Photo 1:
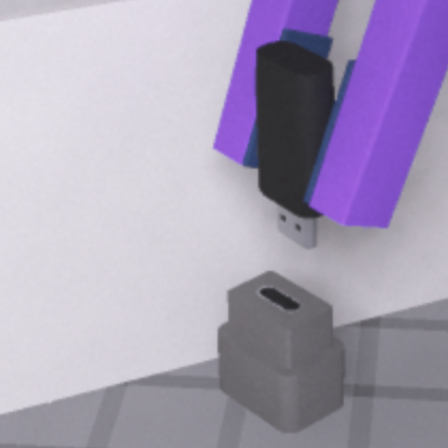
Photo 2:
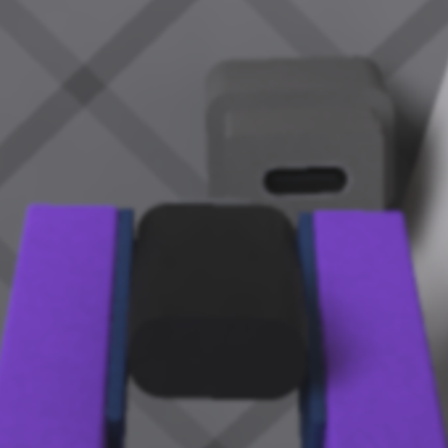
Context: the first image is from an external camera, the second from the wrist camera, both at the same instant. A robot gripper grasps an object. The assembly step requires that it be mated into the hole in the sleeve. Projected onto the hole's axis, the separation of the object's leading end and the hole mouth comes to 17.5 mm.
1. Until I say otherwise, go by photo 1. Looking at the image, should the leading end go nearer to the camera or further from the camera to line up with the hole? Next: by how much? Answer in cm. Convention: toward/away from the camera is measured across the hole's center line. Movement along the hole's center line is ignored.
0.98 cm further
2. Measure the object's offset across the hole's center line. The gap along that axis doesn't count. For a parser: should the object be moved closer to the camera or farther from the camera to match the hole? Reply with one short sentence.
It should be moved farther from the camera.
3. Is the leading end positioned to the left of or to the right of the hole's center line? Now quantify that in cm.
0.30 cm right
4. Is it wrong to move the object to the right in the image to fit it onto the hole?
Yes
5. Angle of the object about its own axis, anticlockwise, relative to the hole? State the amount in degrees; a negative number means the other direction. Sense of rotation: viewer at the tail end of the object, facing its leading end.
-3
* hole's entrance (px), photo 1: (279, 299)
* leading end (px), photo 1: (297, 238)
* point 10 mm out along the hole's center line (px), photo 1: (278, 247)
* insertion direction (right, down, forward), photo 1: [0.01, 0.84, 0.55]
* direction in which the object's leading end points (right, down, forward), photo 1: [0.02, 0.83, 0.56]
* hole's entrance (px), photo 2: (305, 180)
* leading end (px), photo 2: (214, 209)
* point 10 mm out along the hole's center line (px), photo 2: (311, 217)
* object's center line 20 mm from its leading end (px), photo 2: (216, 300)
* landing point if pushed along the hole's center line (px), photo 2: (213, 145)
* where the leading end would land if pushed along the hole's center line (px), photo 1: (298, 331)
